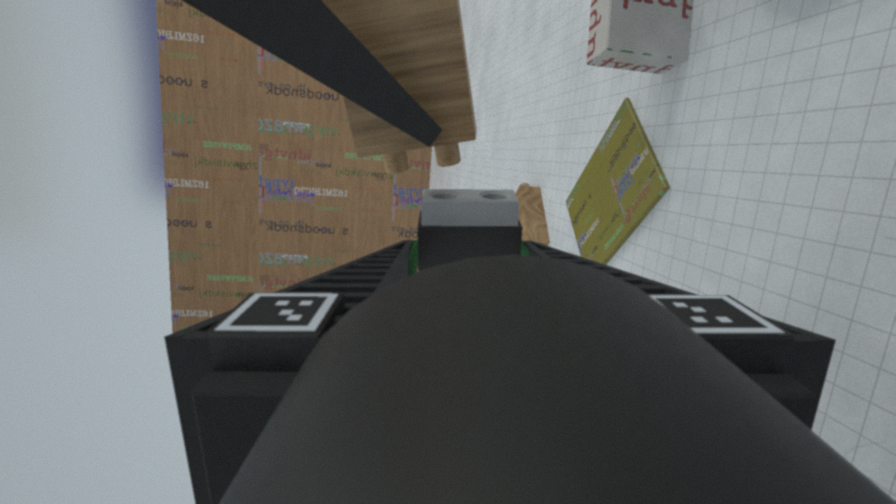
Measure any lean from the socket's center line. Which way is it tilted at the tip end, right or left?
right

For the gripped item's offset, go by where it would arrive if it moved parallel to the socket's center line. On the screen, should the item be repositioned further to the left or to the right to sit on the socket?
It should be repositioned further to the right.

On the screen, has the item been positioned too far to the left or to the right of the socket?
It has been positioned too far to the left.

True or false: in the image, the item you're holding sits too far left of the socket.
True
